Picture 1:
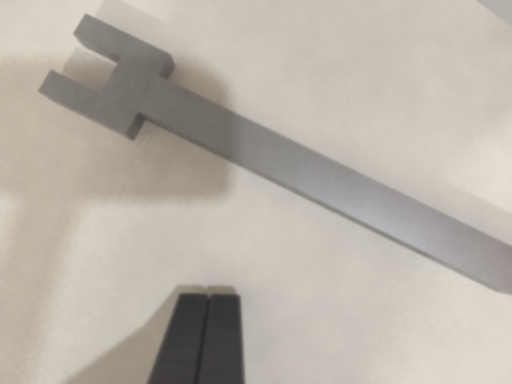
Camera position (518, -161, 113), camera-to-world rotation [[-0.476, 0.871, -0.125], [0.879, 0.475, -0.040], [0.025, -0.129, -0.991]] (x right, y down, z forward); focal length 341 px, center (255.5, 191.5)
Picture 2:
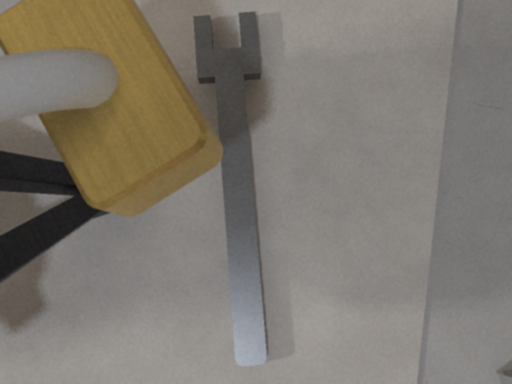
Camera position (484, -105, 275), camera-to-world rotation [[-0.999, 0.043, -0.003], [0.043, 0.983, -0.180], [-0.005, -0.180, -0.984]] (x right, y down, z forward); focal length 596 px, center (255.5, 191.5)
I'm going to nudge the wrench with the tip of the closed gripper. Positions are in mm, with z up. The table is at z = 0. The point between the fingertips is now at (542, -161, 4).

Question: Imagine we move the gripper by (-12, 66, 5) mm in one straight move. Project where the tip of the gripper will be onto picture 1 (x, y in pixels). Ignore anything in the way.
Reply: (430, 382)

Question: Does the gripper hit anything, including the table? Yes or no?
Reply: No

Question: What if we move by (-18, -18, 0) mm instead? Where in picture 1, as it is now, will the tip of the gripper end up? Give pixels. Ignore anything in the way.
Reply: (186, 225)

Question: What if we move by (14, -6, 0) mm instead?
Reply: (170, 338)
